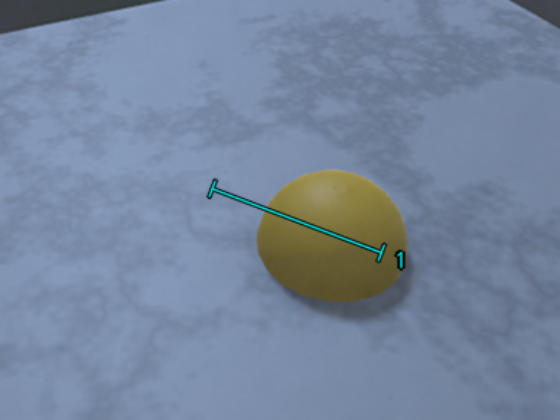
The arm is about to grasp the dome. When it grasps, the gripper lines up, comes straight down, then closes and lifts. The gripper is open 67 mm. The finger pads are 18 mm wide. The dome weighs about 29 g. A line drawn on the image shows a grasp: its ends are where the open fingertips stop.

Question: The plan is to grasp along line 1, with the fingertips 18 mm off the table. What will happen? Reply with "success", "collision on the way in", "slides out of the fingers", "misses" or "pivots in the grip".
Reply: slides out of the fingers
